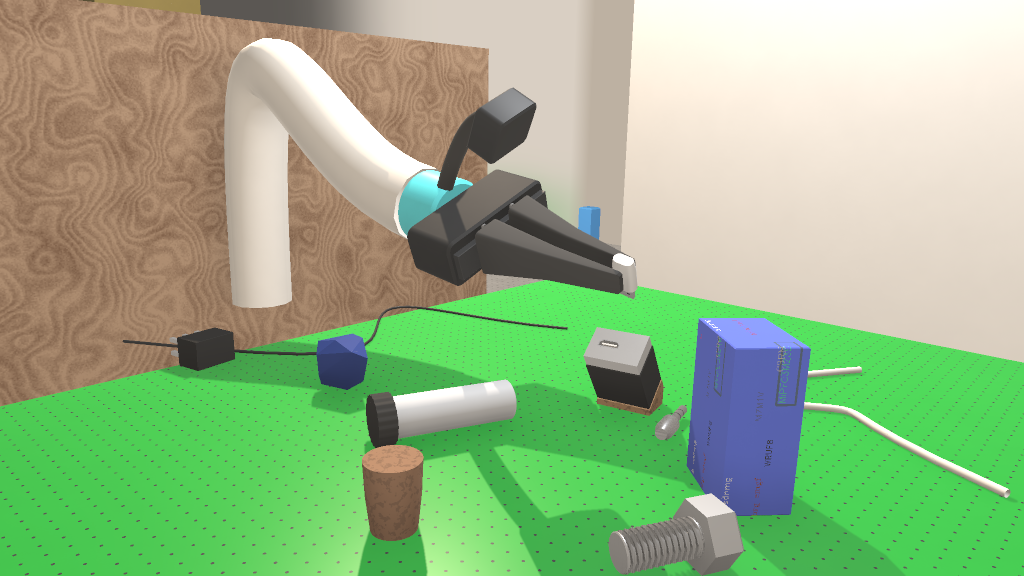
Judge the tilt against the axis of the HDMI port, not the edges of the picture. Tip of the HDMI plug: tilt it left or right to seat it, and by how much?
Right by 6°
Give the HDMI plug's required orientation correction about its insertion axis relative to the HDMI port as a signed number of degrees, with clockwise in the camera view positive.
-13°
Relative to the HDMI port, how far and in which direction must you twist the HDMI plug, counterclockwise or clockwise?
Twist it 13° counterclockwise.
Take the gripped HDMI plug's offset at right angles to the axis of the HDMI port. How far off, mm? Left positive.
-22.2 mm
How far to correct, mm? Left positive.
22.2 mm
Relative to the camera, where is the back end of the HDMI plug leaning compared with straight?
Toward the camera
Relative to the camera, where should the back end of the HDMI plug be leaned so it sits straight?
Away from the camera
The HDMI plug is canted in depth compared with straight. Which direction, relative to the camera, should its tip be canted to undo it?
Toward the camera
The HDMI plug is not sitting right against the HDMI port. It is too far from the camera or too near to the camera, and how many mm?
Too far from the camera, by 32.6 mm.
